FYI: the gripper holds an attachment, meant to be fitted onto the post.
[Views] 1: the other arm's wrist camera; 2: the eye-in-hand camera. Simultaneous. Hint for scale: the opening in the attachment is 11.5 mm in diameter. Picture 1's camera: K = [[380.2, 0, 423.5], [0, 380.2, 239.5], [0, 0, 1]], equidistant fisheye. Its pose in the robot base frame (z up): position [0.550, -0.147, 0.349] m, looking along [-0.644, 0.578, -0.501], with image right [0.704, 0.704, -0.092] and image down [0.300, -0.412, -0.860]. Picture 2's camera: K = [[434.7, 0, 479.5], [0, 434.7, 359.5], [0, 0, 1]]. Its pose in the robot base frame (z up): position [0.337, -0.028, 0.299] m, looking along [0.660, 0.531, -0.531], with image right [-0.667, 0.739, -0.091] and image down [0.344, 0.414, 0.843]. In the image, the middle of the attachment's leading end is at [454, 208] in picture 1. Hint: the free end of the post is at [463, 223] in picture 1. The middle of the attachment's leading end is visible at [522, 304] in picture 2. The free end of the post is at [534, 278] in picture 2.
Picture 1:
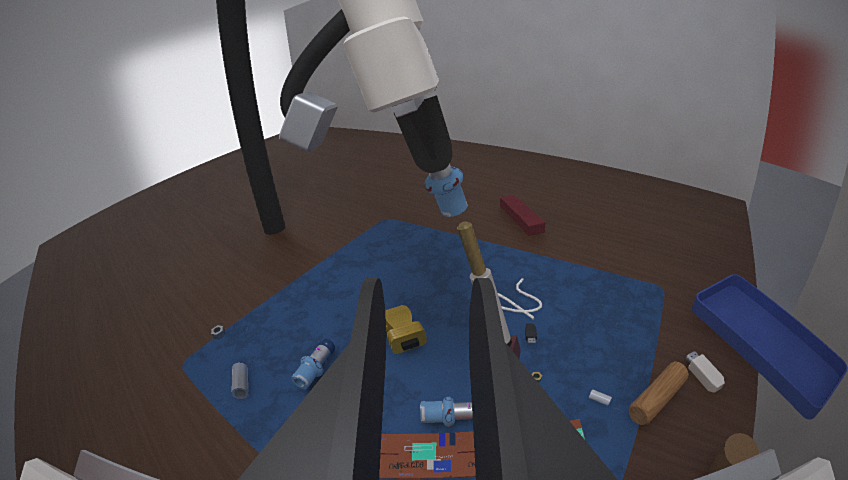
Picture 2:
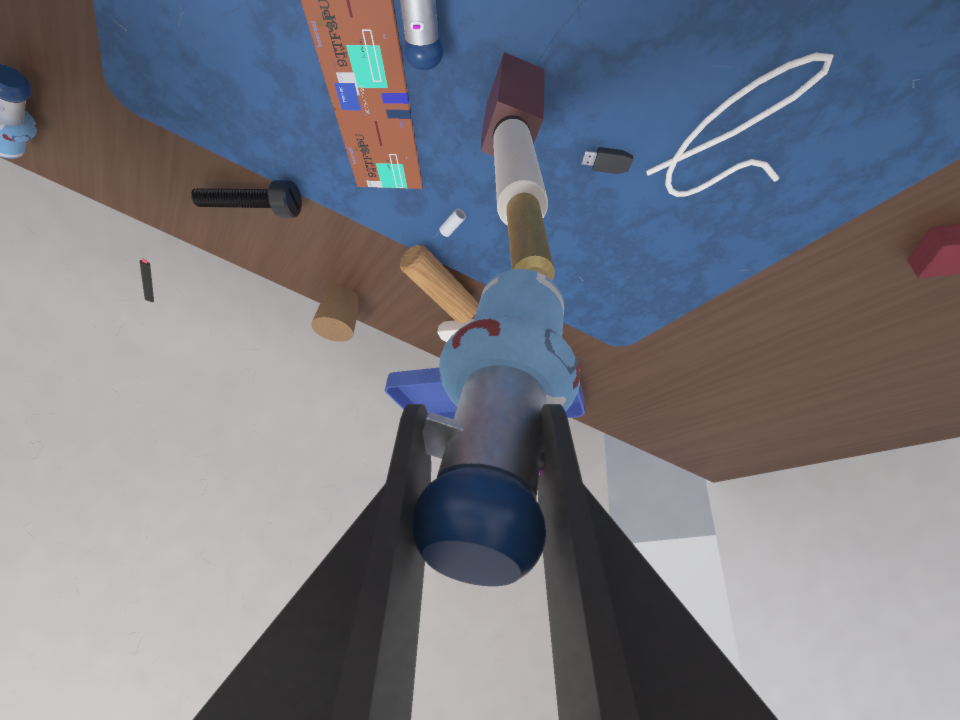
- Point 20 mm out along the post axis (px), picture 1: [454, 198]
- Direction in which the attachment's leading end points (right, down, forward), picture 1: [0.34, 0.77, 0.54]
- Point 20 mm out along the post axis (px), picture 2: [541, 328]
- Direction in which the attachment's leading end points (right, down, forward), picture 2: [0.18, -0.67, 0.72]
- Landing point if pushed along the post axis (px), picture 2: [518, 271]
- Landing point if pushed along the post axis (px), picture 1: [460, 226]

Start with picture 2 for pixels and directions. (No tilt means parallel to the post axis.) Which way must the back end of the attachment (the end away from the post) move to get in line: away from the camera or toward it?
Away from the camera

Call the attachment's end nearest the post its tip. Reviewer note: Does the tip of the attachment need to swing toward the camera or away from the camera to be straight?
The tip needs to swing 2° toward the camera.

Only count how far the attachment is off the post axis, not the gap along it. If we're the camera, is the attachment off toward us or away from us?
toward us

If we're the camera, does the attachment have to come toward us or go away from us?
away from us

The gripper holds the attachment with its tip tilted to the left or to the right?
The tip is tilted to the right.

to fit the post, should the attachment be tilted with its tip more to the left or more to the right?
left
